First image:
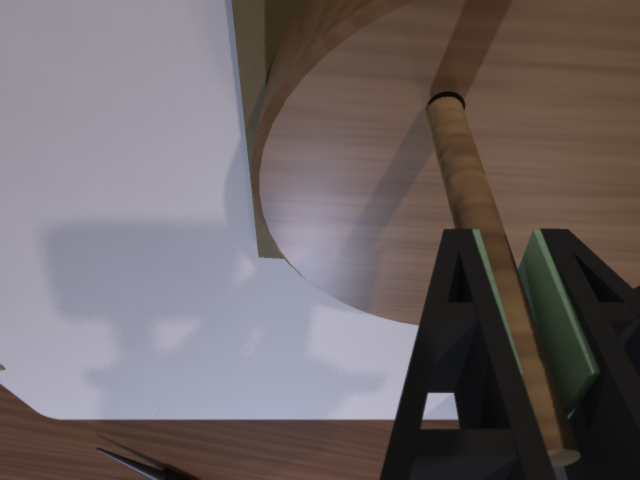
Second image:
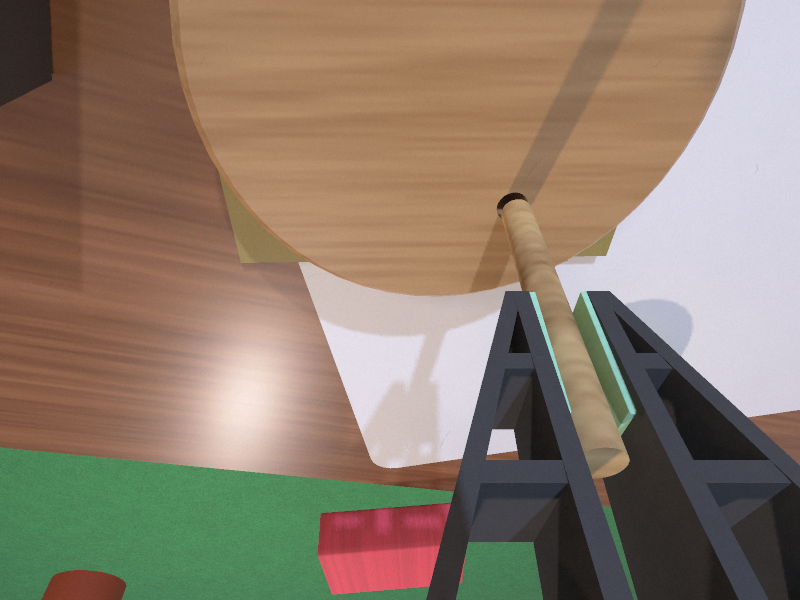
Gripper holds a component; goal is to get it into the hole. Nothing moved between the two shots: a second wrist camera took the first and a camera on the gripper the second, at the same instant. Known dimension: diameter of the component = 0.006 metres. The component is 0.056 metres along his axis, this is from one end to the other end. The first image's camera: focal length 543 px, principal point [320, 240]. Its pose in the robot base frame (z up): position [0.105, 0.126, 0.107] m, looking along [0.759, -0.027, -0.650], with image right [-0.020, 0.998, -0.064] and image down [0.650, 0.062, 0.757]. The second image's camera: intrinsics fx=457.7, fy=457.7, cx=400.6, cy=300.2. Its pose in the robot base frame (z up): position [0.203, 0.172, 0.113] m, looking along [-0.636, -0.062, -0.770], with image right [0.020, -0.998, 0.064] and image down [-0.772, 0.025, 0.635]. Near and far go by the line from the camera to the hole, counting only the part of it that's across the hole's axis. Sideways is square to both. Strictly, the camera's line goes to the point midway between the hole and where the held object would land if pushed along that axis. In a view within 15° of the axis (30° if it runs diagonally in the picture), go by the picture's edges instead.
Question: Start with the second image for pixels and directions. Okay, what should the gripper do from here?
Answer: Tilt the component's rear end 5° right and 3° away from the camera, pivoting on its tip. Shift the component 0.6 mm toward the camera. Then slide it straight in.
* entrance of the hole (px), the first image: [445, 107]
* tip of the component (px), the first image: [444, 112]
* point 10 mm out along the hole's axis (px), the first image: [451, 146]
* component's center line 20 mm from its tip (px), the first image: [470, 199]
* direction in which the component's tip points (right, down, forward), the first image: [-0.03, -0.76, 0.65]
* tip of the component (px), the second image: [516, 212]
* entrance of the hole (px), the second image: [512, 206]
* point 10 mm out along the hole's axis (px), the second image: [525, 232]
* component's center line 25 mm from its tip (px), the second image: [541, 288]
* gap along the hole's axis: 1.8 mm
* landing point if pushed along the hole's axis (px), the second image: [514, 208]
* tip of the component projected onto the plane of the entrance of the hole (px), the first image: [443, 105]
